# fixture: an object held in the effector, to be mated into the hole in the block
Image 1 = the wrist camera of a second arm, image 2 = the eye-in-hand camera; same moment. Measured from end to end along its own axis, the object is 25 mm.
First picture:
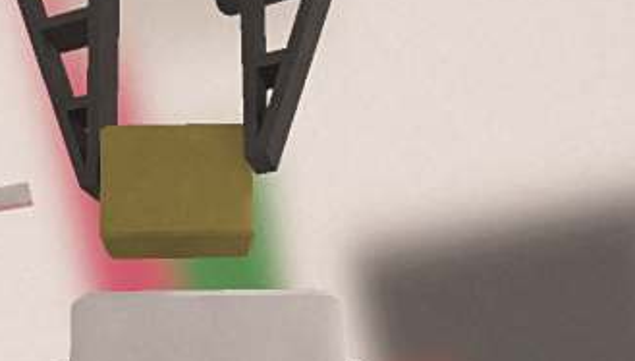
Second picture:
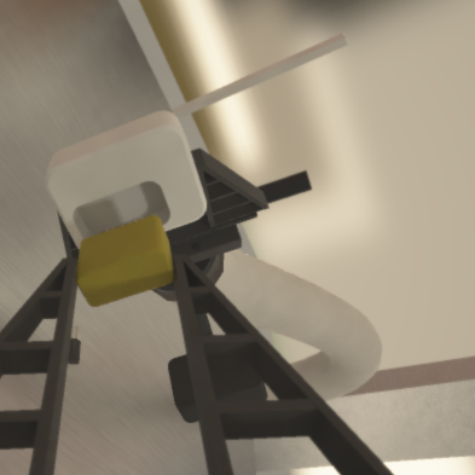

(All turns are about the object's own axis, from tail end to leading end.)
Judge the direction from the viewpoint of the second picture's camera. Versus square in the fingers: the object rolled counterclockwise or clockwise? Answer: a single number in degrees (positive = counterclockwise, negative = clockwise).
20
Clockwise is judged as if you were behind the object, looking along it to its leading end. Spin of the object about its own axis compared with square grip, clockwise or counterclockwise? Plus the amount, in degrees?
Counterclockwise, 20°
